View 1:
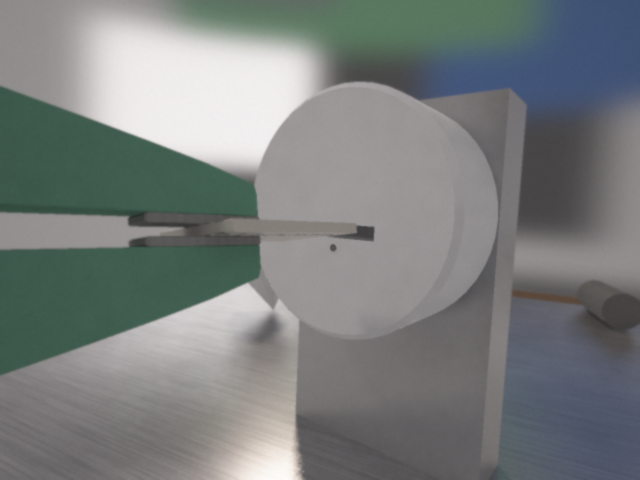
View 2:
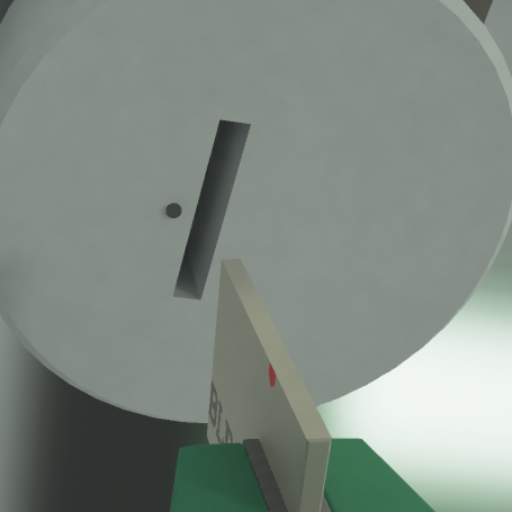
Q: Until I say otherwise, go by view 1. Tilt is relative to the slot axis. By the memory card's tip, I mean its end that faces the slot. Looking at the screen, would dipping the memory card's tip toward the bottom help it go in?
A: No

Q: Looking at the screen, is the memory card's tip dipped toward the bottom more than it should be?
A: Yes

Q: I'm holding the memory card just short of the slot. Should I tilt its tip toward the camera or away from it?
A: Away from the camera.

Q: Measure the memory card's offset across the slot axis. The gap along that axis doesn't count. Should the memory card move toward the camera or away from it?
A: away

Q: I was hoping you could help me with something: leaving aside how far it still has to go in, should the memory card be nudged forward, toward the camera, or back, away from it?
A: back

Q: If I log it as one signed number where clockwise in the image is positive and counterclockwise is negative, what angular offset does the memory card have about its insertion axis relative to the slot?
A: -9°

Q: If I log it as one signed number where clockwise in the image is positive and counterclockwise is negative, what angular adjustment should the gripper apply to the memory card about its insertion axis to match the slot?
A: 9°
